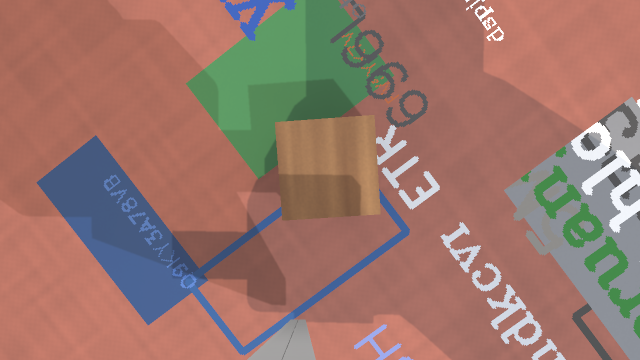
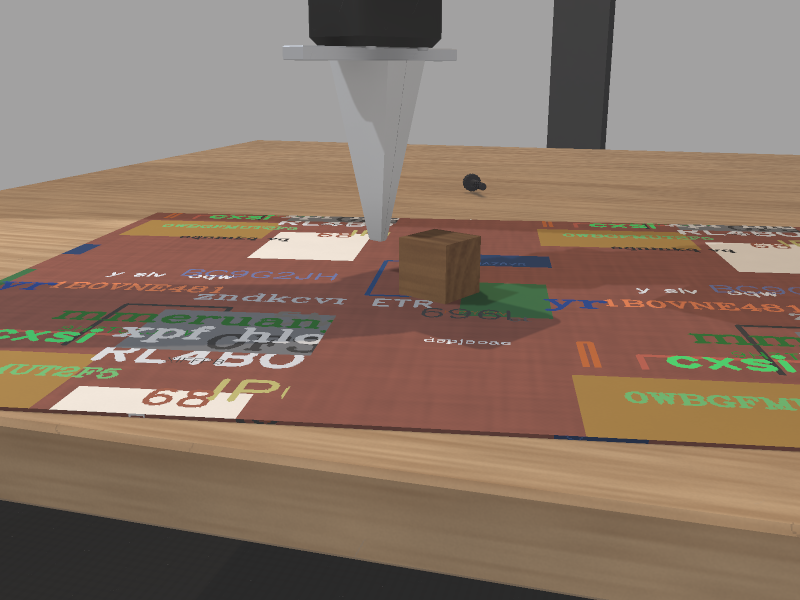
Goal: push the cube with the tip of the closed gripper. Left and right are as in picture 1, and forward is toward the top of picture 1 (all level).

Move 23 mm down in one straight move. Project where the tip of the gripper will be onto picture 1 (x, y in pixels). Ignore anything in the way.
(304, 305)

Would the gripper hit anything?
Yes.
